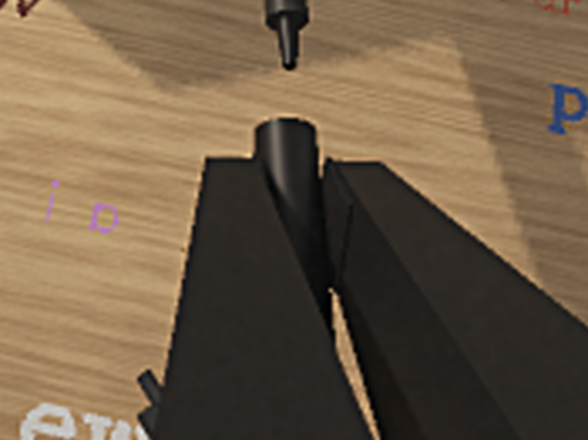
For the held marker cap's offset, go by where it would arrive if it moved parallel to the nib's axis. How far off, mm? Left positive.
1.5 mm
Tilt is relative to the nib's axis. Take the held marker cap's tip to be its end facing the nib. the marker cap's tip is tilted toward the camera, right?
yes
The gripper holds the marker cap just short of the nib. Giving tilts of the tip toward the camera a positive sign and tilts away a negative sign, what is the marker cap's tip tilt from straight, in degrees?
+4°
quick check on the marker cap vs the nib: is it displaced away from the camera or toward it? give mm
away from the camera, 15.7 mm
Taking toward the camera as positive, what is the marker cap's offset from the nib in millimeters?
-15.7 mm
